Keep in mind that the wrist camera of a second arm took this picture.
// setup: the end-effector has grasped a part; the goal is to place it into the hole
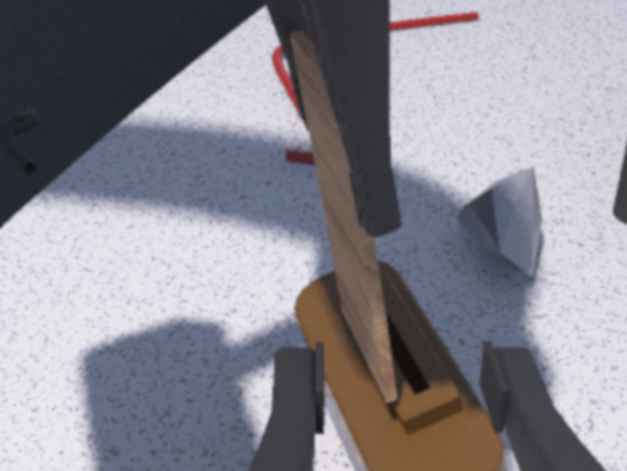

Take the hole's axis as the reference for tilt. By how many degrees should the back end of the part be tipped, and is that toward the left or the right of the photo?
6°, toward the left.

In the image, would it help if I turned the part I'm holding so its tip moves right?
Yes

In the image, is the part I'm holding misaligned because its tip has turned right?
No

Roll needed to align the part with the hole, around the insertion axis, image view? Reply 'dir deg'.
ccw 2

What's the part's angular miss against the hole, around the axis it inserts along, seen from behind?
2 degrees clockwise

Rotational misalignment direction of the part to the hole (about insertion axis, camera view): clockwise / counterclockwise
clockwise

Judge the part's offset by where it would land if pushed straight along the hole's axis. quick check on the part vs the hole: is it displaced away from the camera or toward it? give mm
toward the camera, 4 mm

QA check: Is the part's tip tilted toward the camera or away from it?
The tip is tilted 6° toward the camera.

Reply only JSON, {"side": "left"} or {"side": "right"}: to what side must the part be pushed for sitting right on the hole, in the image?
{"side": "right"}
